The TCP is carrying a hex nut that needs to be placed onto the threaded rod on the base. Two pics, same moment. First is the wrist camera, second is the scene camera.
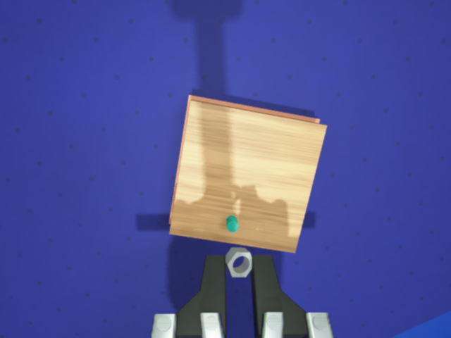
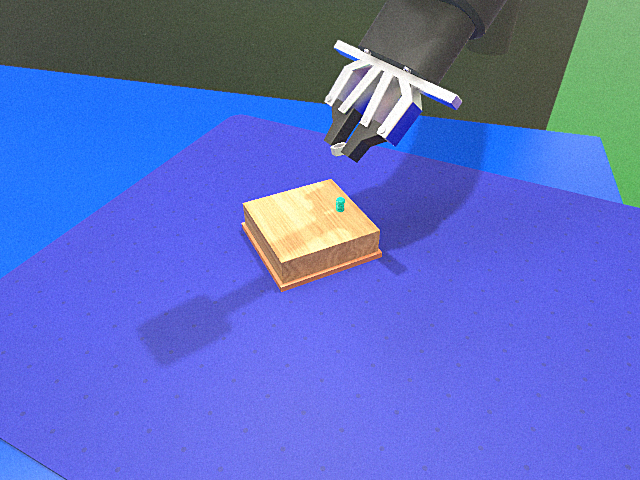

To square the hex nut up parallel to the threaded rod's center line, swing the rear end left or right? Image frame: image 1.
Left

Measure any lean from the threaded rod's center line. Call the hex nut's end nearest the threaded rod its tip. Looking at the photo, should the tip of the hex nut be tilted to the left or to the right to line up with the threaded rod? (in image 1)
To the right.

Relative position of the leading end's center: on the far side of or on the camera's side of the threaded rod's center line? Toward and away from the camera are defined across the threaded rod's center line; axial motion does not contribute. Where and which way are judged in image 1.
Camera's side

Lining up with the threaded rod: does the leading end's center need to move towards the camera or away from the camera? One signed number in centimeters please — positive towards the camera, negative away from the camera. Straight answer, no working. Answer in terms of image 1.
-0.27

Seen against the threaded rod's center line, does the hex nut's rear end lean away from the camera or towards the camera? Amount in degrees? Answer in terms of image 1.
Towards, 0.8°

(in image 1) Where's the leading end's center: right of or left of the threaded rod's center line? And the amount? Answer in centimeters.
Left, 0.11 cm
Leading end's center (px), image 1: x=236, y=259
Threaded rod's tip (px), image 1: x=232, y=227
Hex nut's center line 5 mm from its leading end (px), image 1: x=241, y=264
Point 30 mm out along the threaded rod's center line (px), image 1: x=238, y=256
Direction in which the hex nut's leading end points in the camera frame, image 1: [-0.34, -0.15, 0.93]
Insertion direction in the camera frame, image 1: [-0.04, -0.22, 0.97]
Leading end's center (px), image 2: x=340, y=153
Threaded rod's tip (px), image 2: x=340, y=199
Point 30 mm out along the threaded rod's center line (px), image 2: x=341, y=160
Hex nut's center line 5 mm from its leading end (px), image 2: x=339, y=145
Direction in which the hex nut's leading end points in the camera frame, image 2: [0.23, 0.86, 0.46]
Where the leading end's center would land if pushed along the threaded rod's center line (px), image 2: x=339, y=201
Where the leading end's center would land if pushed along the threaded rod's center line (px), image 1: x=229, y=222

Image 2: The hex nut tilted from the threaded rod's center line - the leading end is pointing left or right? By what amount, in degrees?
Right, 13.9°
